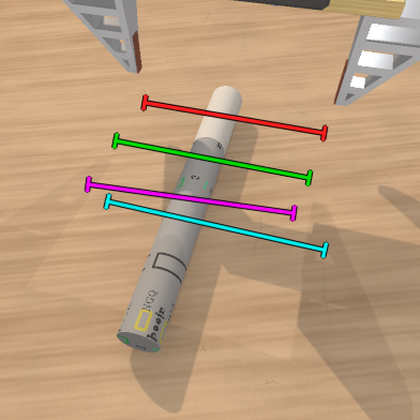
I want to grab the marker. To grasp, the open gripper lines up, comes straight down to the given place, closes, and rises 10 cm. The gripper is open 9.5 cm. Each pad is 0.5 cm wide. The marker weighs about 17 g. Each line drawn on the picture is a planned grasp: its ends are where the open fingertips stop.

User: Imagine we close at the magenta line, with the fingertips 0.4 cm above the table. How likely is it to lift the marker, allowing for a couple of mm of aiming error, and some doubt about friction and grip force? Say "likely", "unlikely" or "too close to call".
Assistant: likely
